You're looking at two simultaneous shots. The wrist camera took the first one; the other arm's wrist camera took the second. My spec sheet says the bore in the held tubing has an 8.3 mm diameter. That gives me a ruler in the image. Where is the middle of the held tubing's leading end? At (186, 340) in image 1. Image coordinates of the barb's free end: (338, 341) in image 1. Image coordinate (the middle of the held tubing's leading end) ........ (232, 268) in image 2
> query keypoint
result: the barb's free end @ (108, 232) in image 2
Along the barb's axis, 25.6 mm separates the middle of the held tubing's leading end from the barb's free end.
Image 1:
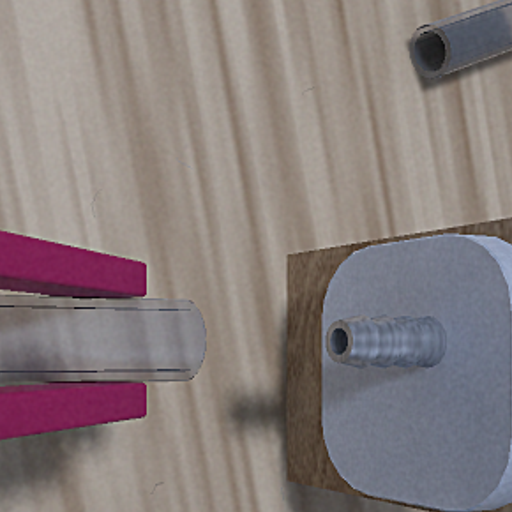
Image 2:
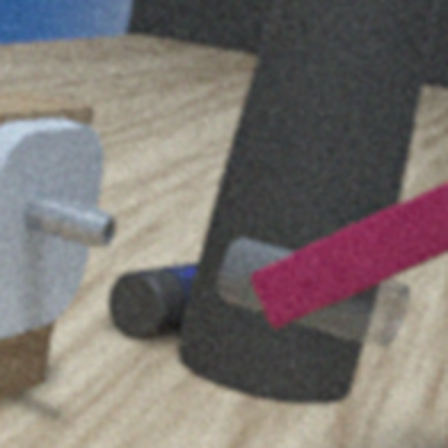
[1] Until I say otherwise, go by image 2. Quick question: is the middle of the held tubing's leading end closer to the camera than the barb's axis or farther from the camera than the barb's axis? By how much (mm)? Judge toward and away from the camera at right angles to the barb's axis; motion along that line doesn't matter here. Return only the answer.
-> 0.0 mm
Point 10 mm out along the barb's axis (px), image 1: (282, 341)
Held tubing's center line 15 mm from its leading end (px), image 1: (84, 339)
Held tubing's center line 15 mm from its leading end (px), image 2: (312, 292)
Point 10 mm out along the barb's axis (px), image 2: (155, 246)
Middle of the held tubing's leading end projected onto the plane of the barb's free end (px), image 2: (108, 232)
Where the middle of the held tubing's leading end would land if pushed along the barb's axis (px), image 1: (338, 341)
